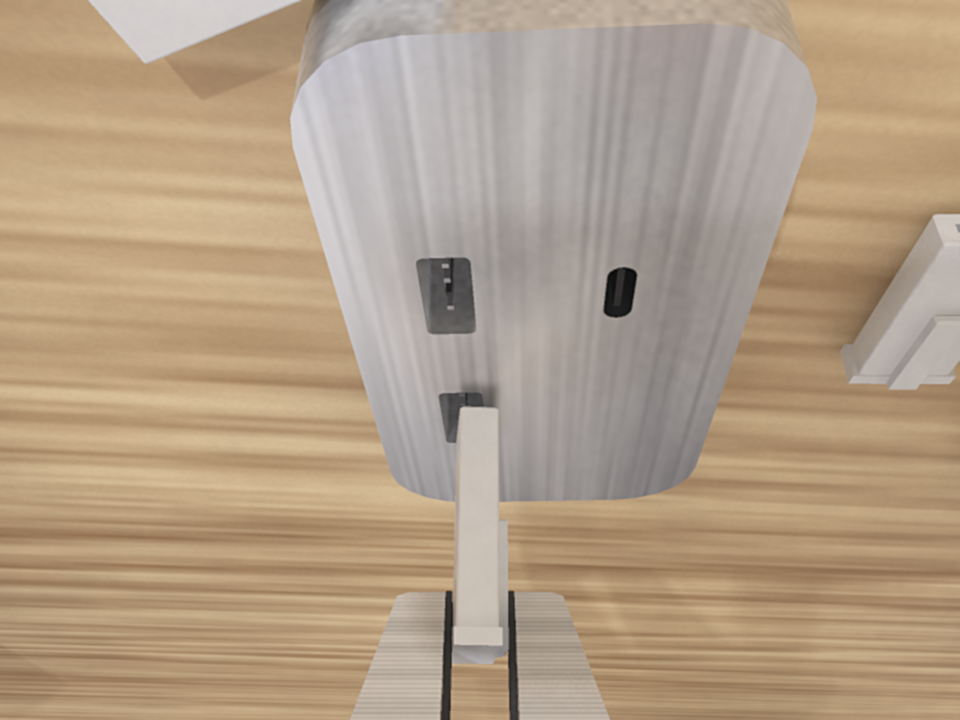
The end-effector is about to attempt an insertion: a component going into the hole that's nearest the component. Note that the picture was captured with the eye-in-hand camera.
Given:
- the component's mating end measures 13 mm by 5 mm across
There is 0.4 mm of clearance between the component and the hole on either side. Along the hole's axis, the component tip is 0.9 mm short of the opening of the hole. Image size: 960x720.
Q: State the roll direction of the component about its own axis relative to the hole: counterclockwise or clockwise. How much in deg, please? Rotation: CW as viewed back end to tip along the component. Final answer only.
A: clockwise, 7°

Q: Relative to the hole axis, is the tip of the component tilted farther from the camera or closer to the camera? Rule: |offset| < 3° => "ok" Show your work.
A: Tip at (476, 425)
20 mm back along its center line: (475, 572)
If it were straight, that would be at (475, 567)
The difference has a component of 6.4 px farther from the camera
At about 2.84 px/mm, that's 6.4 / 2.84 = 2.3 mm
Its back end leans asin(2.3 / 20) = 7° that way, so its tip points closer to the camera
So: closer

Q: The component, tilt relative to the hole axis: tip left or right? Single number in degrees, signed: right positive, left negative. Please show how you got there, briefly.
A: Tip at (476, 425)
20 mm back along its center line: (475, 572)
If it were straight, that would be at (475, 567)
The difference has a component of 0.3 px left
At about 8.04 px/mm, that's 0.3 / 8.04 = 0.0 mm
Its back end leans asin(0.0 / 20) = 0° that way
So: 0

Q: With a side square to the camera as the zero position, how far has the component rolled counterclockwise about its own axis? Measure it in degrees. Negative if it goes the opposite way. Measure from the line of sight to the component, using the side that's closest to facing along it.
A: -3

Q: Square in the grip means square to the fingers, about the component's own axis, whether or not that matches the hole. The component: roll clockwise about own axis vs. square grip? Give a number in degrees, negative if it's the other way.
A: 4
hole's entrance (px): (463, 419)
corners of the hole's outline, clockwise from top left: (437, 393), (482, 392), (486, 442), (446, 443)
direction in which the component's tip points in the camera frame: [0.01, -0.89, 0.45]
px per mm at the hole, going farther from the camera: 3.6
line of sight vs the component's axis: 67°
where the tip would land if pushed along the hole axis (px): (476, 420)
